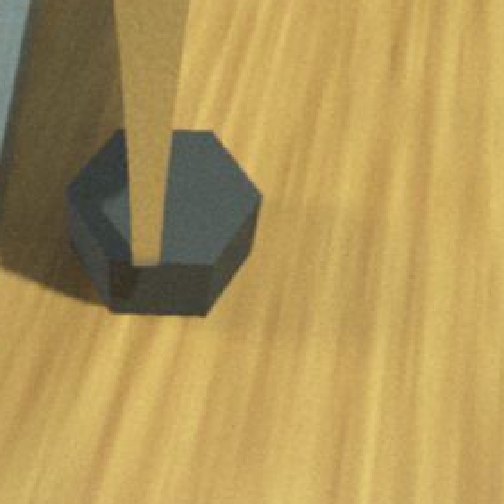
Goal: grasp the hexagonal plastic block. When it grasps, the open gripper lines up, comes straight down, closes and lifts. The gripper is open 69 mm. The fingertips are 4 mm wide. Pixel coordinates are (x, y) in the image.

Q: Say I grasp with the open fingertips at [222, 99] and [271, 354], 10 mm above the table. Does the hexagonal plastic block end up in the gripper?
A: No
